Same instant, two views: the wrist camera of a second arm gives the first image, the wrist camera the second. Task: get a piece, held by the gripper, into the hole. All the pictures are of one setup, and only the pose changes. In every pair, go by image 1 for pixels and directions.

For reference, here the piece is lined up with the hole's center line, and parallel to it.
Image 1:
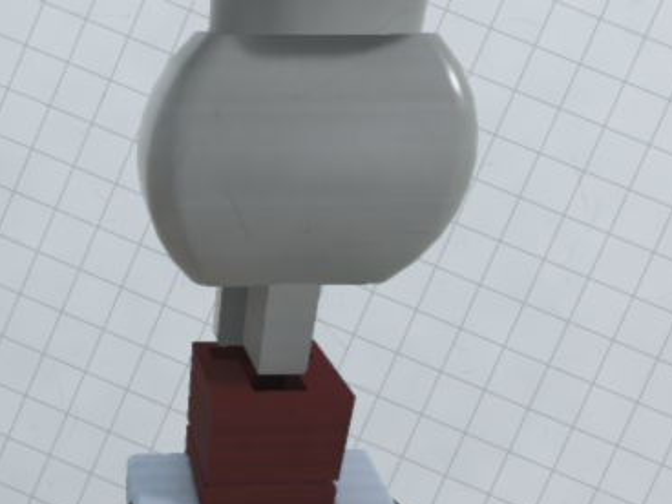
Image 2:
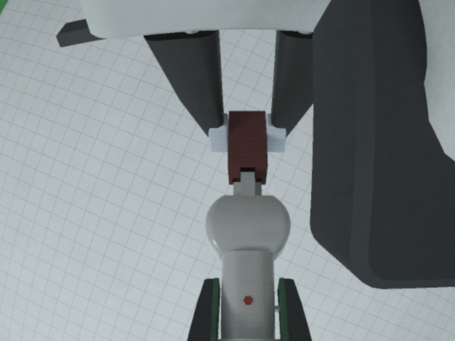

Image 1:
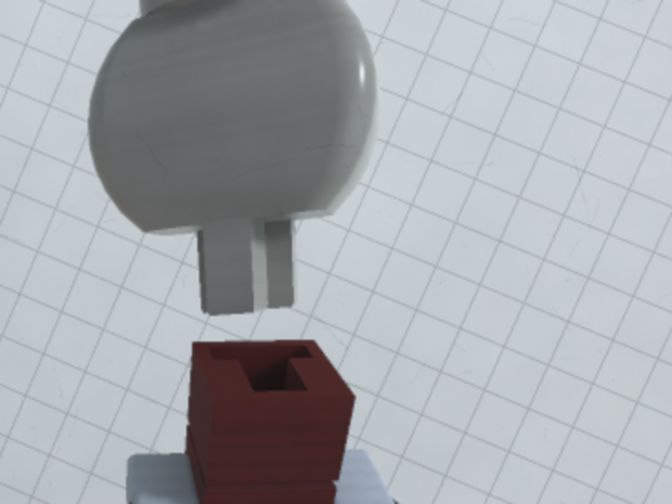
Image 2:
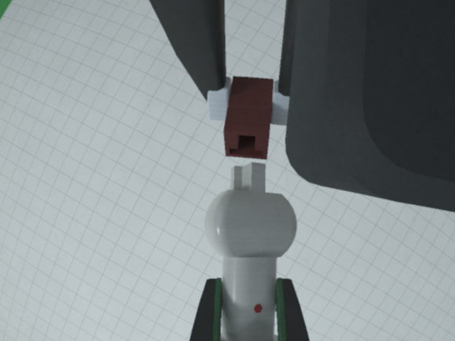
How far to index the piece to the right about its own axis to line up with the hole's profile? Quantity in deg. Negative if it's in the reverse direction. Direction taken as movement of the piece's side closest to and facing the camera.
25
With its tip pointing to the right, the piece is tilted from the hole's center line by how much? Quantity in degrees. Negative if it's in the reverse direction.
9
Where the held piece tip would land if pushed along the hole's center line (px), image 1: (237, 349)

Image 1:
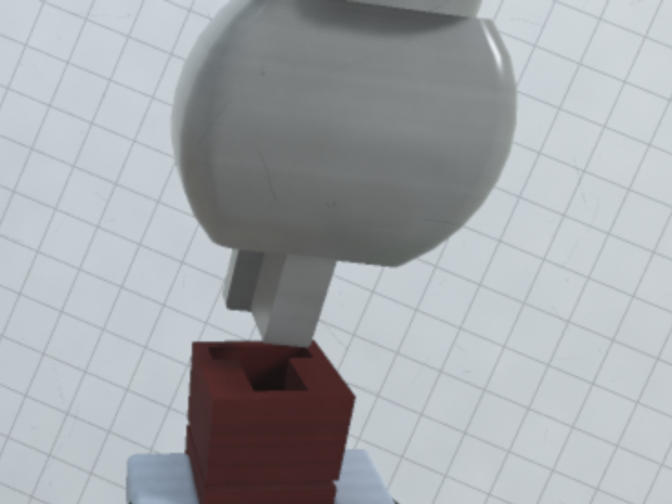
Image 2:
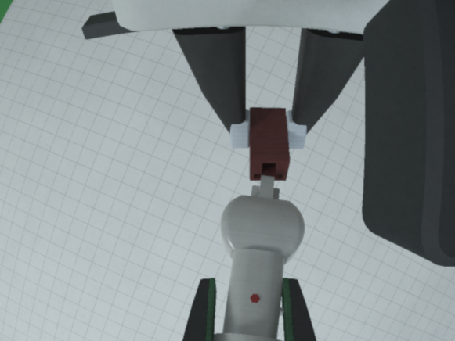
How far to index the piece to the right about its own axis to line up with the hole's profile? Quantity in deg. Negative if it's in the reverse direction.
2
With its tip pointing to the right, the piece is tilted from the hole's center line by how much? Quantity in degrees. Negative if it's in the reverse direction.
-8
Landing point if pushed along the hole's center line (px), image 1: (271, 358)

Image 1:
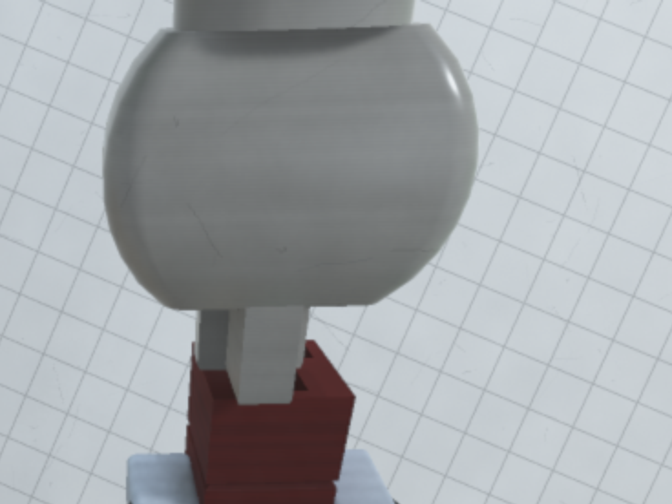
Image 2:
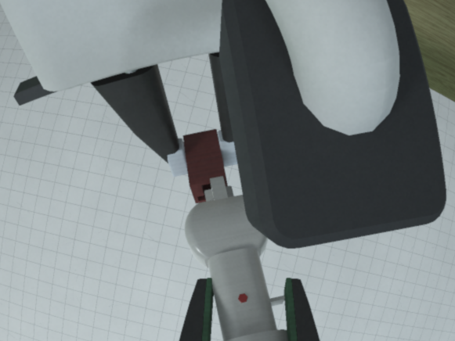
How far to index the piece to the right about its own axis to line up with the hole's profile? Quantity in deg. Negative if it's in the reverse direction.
2
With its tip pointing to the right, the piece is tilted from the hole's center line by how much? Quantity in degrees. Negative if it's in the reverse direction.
1
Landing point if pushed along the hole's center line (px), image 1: (251, 399)
